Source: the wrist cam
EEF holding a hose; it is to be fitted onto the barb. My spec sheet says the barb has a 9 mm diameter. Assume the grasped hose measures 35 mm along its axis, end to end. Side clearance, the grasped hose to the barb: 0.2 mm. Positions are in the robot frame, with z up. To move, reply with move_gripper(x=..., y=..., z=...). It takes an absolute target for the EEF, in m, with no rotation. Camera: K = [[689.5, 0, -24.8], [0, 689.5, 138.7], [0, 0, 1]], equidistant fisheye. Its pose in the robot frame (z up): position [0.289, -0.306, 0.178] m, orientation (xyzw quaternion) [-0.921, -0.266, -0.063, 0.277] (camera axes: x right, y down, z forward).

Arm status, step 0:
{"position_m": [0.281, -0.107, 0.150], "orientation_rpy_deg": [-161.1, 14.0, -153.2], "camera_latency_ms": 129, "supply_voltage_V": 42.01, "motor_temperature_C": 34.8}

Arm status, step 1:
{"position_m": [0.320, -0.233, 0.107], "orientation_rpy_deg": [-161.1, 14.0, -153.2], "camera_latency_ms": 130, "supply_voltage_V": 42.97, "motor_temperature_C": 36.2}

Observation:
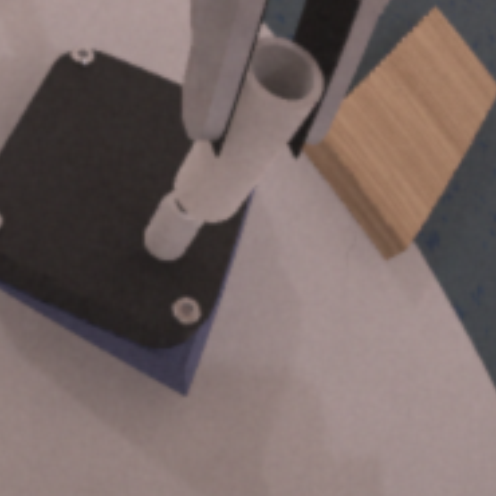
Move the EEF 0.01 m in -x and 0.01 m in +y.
move_gripper(x=0.310, y=-0.223, z=0.107)
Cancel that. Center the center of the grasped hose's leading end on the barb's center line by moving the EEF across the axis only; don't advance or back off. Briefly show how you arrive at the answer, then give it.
Now at [0.320, -0.233, 0.107]
Move by [-0.002, 0.002, 0.000]
x: 0.320 - 0.002 = 0.318
y: -0.233 + 0.002 = -0.231
z: 0.107 + 0.000 = 0.107
Answer: move_gripper(x=0.318, y=-0.231, z=0.107)
